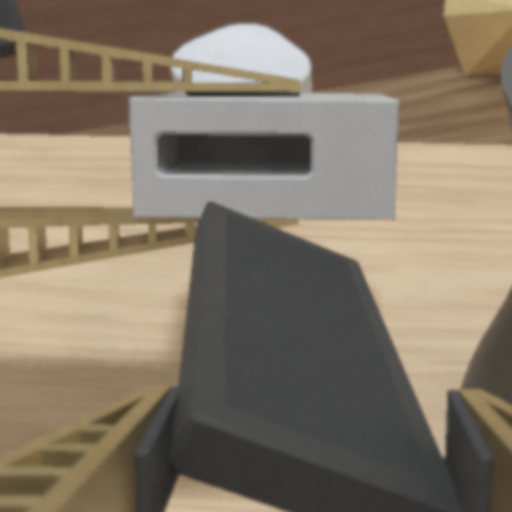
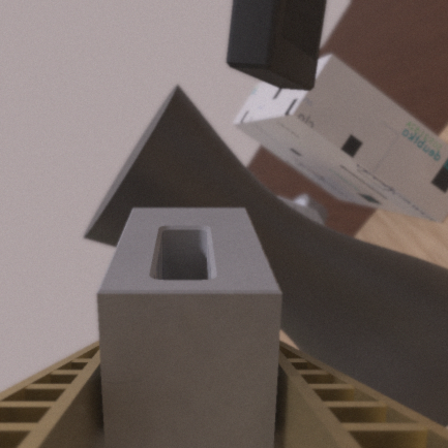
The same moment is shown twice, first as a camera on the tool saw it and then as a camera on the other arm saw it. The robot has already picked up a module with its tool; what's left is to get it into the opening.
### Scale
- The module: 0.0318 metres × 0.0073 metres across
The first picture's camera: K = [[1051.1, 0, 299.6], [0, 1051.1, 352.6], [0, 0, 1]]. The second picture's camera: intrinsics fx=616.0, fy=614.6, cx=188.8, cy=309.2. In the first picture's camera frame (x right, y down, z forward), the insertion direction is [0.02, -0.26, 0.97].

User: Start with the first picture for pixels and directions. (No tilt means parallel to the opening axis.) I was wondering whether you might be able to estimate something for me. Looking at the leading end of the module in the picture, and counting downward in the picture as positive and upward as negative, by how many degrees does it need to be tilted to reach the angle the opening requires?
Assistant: +6°

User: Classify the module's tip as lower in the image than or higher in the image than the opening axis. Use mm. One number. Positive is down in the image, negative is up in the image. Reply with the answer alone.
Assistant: 15

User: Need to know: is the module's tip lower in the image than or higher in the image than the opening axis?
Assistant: lower

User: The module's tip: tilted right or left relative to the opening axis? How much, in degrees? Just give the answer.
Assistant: left, 5°

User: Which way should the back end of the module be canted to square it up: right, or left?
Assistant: It should be canted left.

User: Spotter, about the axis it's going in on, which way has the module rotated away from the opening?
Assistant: Clockwise

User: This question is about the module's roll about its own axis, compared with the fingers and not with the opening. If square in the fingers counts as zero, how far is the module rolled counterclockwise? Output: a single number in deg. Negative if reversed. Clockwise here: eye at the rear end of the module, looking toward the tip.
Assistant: -23

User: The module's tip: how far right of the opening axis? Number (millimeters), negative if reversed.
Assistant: 10
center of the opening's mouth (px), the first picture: x=234, y=155
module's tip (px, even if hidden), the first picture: x=278, y=247
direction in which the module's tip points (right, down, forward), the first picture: [-0.07, -0.35, 0.93]
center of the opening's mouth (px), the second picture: x=183, y=248
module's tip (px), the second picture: x=274, y=80
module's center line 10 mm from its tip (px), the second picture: x=283, y=16
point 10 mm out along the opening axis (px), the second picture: x=183, y=188
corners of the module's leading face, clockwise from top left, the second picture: x=228, y=67, x=267, y=69, x=310, y=91, x=280, y=88
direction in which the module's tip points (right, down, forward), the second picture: [-0.10, 0.96, 0.27]
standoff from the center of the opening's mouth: 26 mm
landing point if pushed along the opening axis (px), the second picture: x=267, y=233
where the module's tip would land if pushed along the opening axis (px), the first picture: x=282, y=227
